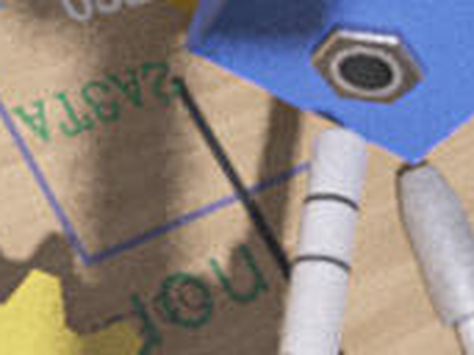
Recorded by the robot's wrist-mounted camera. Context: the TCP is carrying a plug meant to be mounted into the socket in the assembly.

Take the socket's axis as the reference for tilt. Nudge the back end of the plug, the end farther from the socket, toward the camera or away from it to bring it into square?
Toward the camera
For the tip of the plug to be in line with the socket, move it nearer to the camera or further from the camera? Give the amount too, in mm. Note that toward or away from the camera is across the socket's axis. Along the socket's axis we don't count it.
further, 0.5 mm
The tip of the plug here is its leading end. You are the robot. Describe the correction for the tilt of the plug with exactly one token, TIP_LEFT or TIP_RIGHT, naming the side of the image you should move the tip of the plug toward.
TIP_RIGHT
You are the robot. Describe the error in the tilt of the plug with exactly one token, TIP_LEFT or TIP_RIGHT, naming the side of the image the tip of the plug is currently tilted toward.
TIP_LEFT
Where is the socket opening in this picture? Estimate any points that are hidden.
(365, 72)
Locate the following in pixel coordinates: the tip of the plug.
(341, 137)
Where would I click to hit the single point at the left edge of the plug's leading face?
(323, 134)
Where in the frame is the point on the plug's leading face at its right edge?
(360, 141)
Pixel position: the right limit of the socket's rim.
(393, 78)
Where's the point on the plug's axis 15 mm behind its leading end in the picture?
(323, 253)
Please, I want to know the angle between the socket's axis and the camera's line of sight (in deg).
51 degrees
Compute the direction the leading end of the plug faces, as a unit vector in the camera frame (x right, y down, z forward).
[0.17, -0.90, 0.40]
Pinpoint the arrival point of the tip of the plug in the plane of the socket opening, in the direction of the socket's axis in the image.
(358, 67)
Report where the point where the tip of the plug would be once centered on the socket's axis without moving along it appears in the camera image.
(349, 142)
